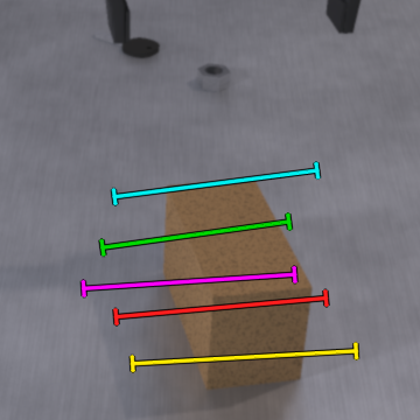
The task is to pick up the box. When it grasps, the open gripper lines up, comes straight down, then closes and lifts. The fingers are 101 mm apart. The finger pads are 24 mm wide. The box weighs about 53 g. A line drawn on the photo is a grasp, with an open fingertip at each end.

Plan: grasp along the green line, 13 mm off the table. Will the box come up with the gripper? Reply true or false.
false
